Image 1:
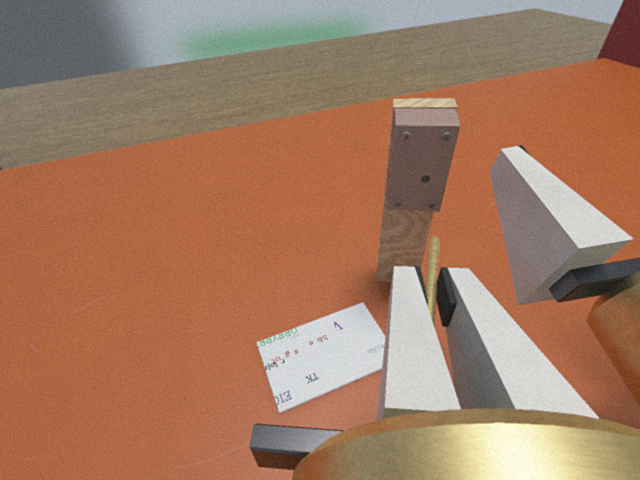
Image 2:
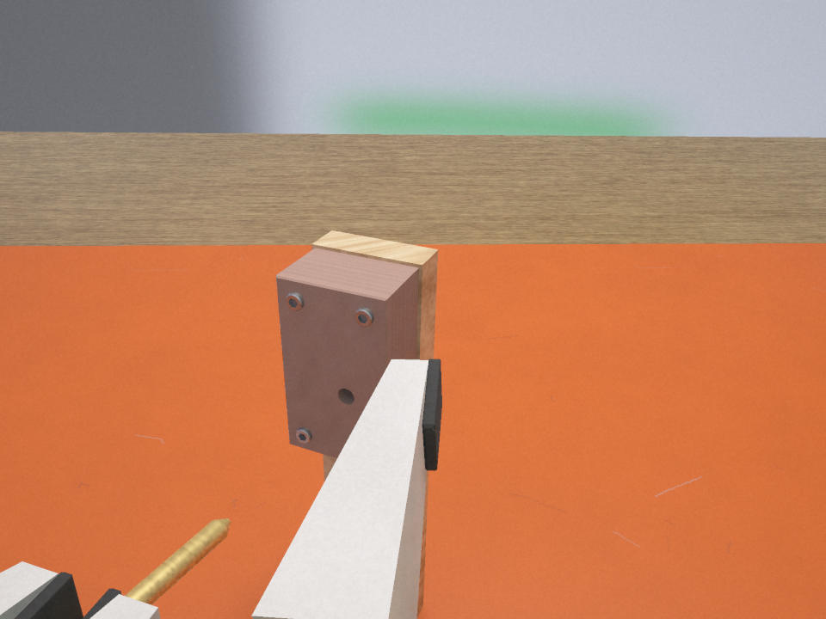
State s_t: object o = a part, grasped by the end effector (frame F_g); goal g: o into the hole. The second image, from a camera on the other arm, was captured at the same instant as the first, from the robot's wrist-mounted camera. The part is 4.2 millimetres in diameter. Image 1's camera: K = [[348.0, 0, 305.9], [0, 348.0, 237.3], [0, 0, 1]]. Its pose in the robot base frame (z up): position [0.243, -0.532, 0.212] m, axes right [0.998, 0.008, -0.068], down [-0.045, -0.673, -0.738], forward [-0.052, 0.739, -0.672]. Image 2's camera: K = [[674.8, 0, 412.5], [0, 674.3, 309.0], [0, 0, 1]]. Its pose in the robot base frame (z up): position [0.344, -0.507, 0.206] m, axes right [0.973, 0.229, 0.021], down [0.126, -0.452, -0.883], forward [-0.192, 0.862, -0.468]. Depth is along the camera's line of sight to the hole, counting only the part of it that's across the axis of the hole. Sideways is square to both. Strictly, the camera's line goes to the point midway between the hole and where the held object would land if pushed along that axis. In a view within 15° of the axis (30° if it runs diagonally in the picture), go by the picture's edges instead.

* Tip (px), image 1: (435, 237)
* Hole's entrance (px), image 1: (425, 179)
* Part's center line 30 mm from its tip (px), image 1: (430, 291)
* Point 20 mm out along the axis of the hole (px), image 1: (428, 201)
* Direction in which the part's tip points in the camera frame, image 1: [0.31, -0.66, 0.69]
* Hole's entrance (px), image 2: (346, 396)
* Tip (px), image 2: (228, 520)
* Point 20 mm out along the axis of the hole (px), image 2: (305, 443)
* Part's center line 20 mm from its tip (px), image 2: (143, 595)
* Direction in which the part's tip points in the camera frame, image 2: [0.51, -0.40, 0.76]
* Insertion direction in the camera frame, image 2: [0.39, -0.43, 0.82]
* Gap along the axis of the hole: 48 mm
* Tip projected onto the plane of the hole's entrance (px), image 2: (346, 388)
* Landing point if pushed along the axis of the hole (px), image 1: (426, 175)
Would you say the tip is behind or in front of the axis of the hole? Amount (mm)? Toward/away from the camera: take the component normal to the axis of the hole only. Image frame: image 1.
In front, 2 mm
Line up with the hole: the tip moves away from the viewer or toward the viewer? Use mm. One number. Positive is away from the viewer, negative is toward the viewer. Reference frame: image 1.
+2
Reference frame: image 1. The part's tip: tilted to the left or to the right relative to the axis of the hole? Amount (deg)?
Right, 8°
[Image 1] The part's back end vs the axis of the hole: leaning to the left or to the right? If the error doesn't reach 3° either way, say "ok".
Left
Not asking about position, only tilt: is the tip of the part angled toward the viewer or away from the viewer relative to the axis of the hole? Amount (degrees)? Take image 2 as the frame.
Toward, 5°
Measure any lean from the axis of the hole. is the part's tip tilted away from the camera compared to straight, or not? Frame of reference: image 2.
no
